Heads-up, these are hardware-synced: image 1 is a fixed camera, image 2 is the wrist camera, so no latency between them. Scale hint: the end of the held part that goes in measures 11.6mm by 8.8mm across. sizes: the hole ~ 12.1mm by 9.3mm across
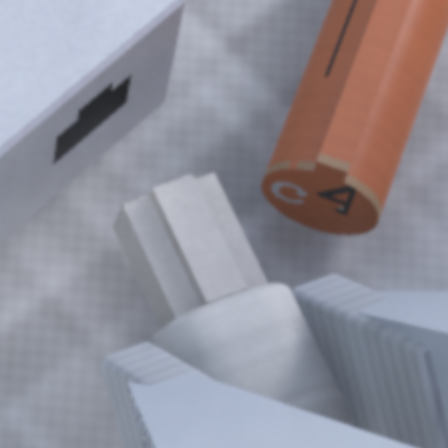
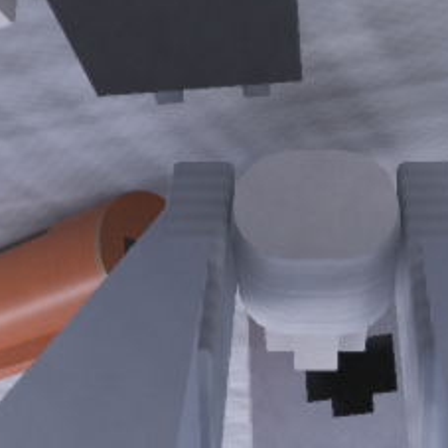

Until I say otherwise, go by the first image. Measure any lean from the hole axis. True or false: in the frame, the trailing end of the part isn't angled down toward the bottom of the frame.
False
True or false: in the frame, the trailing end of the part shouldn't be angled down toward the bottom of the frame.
True
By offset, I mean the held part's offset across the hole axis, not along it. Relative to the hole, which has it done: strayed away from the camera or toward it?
away
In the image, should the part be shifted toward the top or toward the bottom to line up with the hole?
Toward the top
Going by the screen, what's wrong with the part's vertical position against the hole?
It's low
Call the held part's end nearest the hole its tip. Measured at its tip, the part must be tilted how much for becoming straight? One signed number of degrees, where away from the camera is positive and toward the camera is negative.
-3°
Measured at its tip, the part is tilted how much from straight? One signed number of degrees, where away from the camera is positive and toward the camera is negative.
+3°
